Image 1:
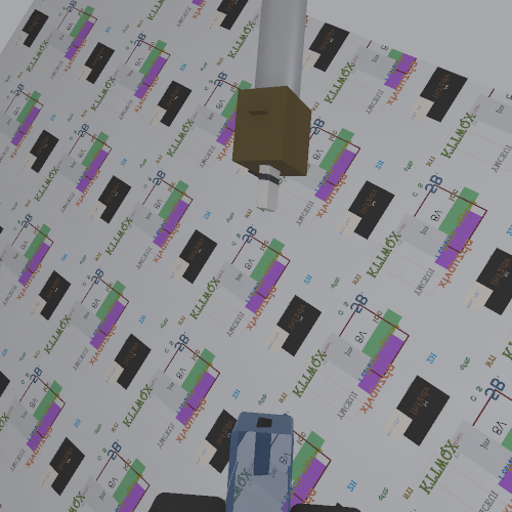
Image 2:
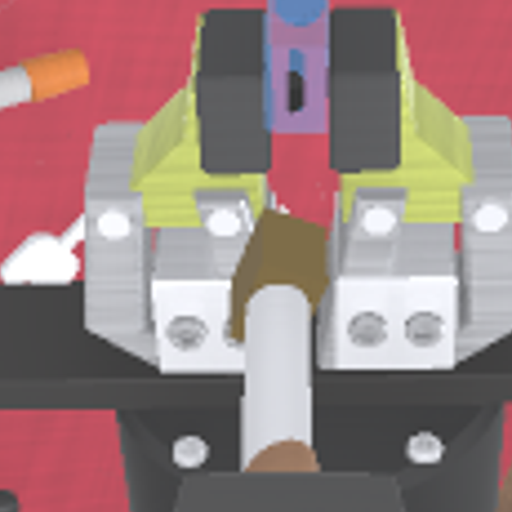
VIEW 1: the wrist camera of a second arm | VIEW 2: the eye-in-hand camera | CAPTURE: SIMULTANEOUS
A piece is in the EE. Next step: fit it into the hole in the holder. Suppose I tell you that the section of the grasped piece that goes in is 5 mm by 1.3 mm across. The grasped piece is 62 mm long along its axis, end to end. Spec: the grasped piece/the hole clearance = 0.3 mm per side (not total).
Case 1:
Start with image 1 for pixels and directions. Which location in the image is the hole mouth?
x=264, y=422

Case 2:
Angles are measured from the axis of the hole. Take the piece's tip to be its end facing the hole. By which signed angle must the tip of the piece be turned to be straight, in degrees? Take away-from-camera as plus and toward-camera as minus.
-2°

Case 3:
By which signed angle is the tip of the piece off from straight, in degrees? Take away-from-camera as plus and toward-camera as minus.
+2°

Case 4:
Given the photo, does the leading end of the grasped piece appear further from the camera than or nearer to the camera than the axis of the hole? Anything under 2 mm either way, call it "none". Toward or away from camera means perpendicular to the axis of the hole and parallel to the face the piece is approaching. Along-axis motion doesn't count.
none

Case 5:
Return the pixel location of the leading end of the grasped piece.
x=267, y=209

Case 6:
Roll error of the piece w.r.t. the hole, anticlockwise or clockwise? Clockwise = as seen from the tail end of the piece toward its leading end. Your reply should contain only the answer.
clockwise

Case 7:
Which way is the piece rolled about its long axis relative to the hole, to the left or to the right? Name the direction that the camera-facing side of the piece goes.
left

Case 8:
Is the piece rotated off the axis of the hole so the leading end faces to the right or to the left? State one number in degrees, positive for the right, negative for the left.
-1

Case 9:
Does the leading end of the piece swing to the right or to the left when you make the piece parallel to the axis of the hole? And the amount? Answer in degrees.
right, 1°

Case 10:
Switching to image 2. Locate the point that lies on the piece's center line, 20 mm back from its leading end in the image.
x=277, y=337

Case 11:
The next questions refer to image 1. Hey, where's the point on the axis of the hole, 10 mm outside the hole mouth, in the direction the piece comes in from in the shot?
x=269, y=346

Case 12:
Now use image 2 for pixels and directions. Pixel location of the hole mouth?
x=296, y=92

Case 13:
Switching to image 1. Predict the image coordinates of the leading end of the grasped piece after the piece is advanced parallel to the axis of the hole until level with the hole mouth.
x=253, y=421

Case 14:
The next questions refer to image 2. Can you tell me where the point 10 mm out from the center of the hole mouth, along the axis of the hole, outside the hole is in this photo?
x=294, y=134

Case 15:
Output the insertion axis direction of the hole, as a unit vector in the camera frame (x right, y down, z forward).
[0.02, -0.69, 0.72]

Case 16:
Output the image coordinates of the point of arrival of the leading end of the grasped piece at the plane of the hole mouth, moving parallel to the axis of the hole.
x=283, y=91

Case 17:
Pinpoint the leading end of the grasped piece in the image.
x=278, y=221

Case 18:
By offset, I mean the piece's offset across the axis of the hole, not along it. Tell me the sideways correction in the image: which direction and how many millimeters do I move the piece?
Right, 1.5 mm

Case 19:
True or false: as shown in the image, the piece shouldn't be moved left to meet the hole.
True
